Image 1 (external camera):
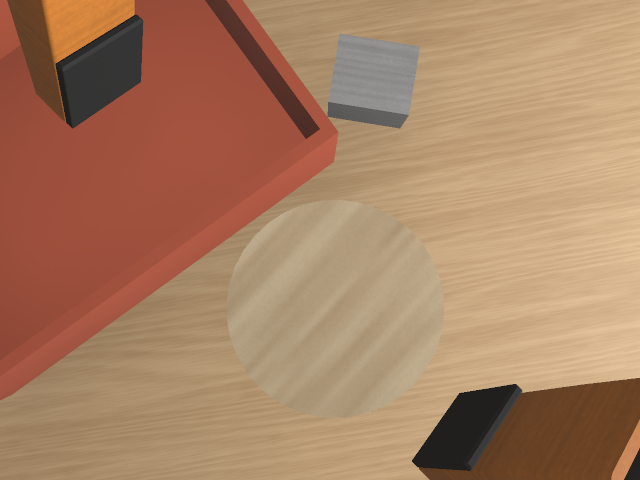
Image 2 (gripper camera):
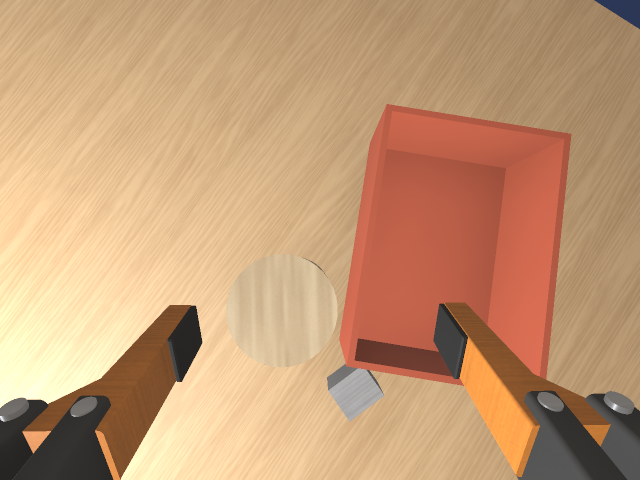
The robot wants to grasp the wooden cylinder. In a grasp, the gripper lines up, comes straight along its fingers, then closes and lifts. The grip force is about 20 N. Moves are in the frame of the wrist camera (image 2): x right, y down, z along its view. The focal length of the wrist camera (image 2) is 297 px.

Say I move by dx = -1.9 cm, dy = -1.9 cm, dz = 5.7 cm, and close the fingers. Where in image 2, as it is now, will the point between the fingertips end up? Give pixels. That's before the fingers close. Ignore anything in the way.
(285, 260)

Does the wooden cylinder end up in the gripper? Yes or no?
Yes
